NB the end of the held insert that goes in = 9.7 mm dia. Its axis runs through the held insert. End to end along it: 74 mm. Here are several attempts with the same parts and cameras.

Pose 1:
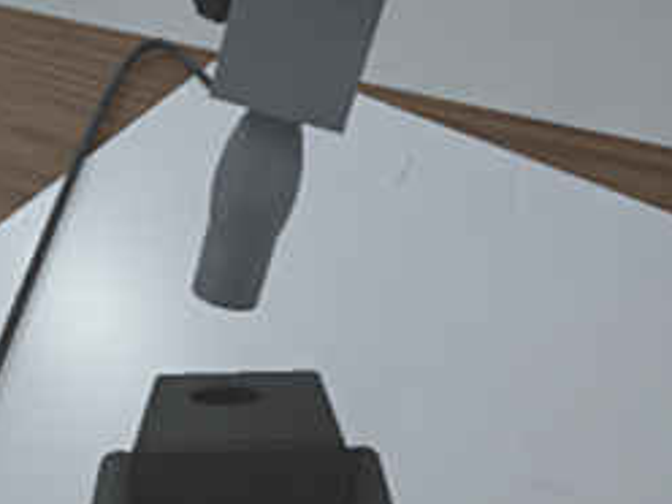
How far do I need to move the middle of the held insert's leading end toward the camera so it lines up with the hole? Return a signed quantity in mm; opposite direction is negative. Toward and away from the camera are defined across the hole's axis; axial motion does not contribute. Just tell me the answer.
0.2
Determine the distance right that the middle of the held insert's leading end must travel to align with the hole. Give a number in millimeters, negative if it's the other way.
0.0
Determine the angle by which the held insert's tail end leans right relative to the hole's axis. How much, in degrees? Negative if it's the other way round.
16
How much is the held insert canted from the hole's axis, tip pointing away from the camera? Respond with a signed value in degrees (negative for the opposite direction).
9
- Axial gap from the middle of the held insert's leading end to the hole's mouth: 13.9 mm

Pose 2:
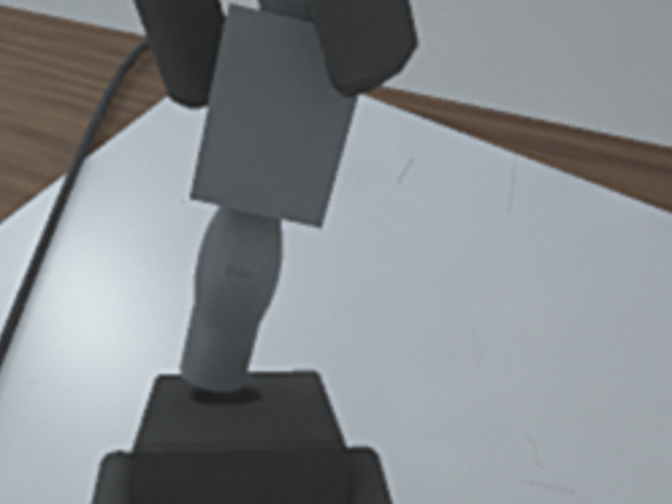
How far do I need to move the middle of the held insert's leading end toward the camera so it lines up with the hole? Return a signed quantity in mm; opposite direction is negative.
-0.8
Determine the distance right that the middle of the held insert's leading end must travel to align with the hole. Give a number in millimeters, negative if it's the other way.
2.1
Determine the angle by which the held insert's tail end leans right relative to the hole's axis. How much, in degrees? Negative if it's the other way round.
14
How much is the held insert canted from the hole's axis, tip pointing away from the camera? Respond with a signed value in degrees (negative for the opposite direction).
9
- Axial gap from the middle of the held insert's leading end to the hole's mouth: 2.8 mm

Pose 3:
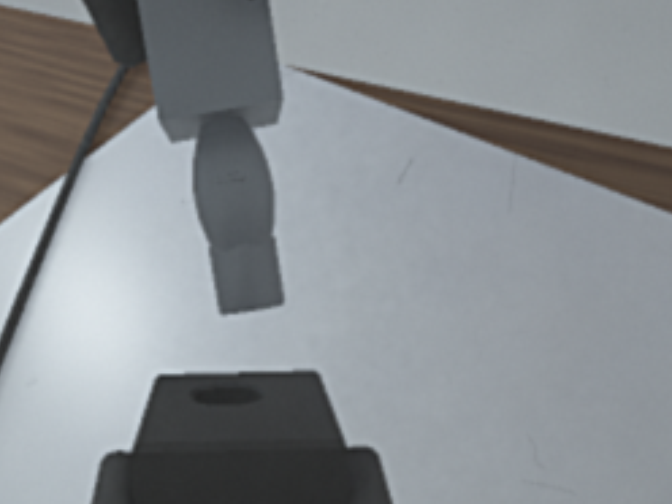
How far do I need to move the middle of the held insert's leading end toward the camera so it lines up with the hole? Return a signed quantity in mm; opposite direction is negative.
2.7
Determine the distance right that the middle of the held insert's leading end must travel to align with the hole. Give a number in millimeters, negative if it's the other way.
-3.9
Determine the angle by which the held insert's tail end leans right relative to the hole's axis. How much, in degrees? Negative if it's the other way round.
-8
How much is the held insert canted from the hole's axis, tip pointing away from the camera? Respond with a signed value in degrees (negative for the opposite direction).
-8
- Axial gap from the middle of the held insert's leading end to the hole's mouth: 11.6 mm

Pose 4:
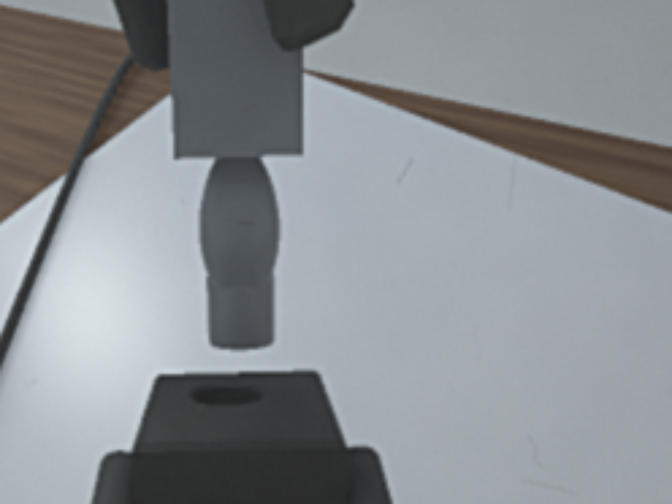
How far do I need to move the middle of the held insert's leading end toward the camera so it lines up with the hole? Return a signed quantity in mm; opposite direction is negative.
3.0
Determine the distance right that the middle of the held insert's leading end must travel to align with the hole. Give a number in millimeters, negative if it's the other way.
-2.3
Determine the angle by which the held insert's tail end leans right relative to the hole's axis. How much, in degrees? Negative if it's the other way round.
0
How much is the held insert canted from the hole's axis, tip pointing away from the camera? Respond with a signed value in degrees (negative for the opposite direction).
0
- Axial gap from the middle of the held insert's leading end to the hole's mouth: 6.7 mm

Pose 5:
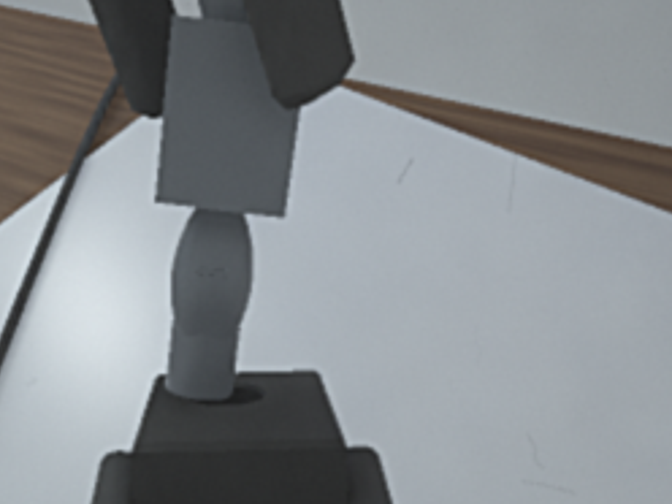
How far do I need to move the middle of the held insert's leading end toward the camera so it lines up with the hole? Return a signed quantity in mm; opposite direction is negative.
-0.5
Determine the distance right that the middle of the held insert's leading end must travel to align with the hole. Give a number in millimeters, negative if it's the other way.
4.1
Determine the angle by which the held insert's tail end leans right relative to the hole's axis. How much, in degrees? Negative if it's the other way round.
9
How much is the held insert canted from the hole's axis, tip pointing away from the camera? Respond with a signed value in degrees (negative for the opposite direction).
0
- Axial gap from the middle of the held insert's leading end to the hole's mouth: 0.8 mm

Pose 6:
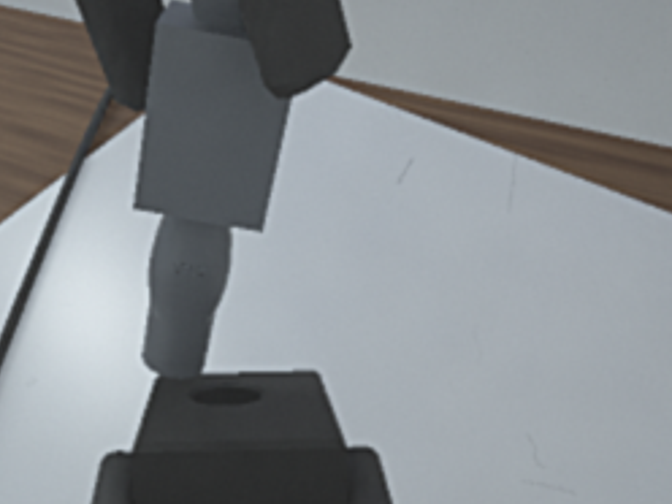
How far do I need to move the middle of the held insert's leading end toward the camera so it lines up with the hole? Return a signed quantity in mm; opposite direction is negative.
5.6
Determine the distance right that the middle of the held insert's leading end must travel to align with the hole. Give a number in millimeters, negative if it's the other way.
7.7
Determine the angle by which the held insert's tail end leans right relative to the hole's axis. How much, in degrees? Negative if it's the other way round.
11
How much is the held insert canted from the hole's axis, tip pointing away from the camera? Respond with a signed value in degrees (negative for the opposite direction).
16
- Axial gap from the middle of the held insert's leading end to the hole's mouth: 3.5 mm

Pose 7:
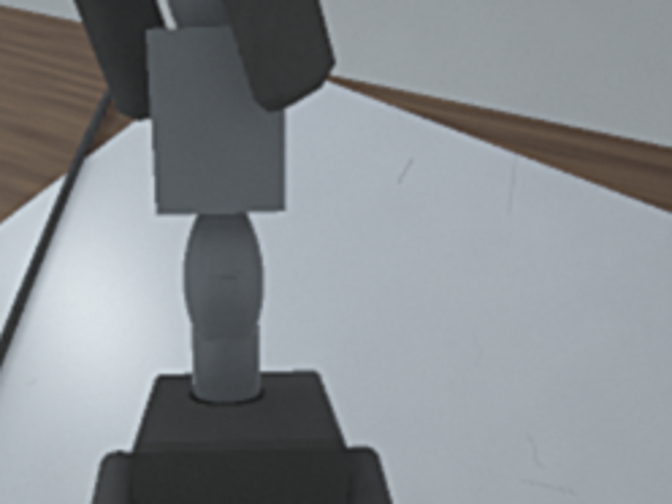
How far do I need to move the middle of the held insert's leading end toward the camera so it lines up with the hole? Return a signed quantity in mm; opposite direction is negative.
0.0
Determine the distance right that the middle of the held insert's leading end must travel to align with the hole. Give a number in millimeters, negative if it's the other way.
0.0
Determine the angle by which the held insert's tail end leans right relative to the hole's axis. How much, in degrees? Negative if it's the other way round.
0
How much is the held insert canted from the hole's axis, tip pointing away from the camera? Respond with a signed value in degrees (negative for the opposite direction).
0
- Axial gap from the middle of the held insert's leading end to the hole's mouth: 0.2 mm

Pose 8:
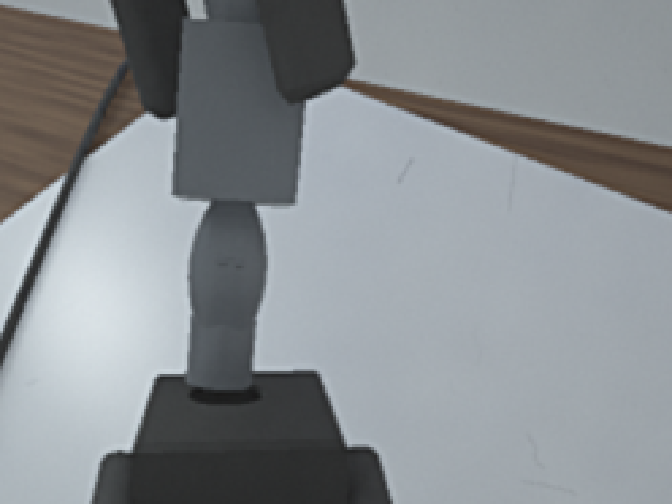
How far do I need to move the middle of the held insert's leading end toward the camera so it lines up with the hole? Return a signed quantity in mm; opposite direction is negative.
2.2
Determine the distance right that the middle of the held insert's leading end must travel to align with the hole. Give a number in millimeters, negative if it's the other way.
1.2
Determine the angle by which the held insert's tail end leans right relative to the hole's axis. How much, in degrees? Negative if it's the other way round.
6
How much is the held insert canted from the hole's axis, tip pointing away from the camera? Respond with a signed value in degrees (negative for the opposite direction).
-6
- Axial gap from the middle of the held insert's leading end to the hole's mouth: 0.8 mm
